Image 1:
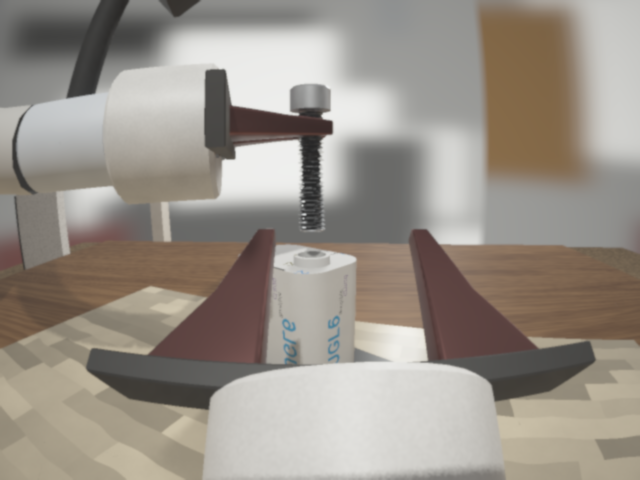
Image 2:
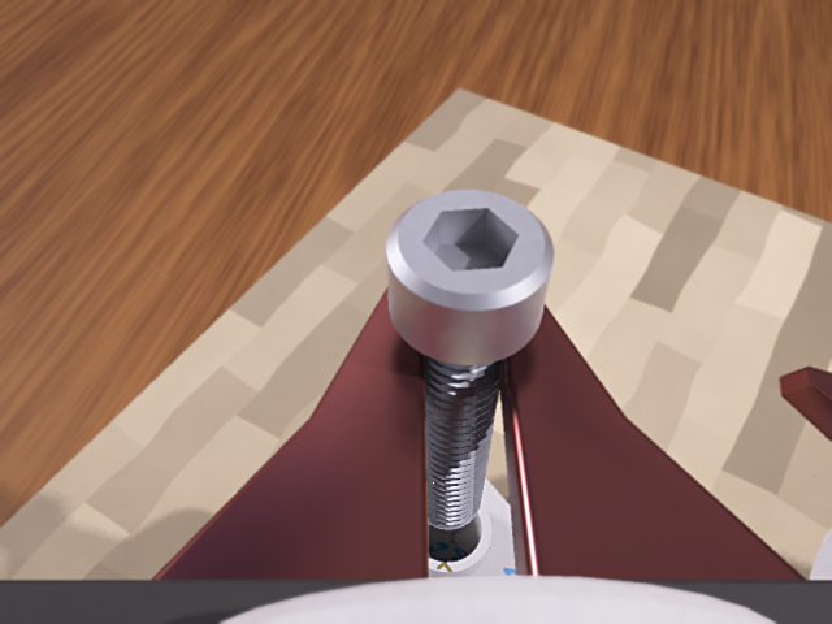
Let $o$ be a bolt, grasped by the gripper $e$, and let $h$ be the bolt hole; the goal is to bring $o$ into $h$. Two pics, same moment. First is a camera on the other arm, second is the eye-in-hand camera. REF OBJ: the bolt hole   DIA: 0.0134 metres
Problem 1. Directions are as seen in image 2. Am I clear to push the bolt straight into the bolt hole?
Yes. It's lined up and straight, so slide it straight in.
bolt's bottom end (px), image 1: [311, 230]
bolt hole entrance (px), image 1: [311, 254]
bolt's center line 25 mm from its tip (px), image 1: [311, 174]
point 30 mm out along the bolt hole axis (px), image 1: [310, 189]
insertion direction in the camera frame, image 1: [0.01, 0.98, 0.20]
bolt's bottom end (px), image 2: [447, 499]
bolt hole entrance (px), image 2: [446, 527]
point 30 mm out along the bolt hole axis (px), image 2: [453, 448]
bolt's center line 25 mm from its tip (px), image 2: [454, 425]
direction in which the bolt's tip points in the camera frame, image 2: [0.00, 0.64, 0.77]
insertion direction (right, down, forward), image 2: [0.00, 0.64, 0.77]
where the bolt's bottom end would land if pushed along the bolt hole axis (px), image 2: [445, 525]
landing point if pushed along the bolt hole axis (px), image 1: [312, 254]
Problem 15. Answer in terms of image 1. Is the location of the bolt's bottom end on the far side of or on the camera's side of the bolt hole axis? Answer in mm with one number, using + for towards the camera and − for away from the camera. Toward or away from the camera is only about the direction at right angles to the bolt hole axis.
-0.3
